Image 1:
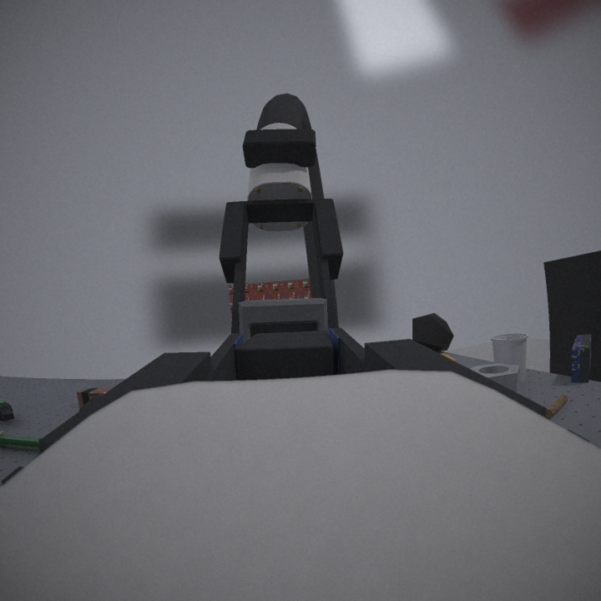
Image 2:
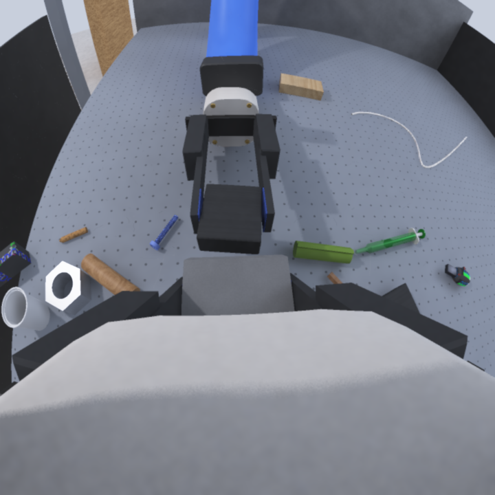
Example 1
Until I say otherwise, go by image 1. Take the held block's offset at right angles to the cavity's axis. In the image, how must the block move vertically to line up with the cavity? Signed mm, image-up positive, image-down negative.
+1.7 mm

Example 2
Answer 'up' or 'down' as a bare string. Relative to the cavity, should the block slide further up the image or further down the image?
up

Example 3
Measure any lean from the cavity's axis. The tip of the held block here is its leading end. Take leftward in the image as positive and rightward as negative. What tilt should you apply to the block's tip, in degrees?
5.8°

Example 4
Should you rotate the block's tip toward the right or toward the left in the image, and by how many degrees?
Toward the left, 5.8°

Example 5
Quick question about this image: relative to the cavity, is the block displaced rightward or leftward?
It's displaced rightward.
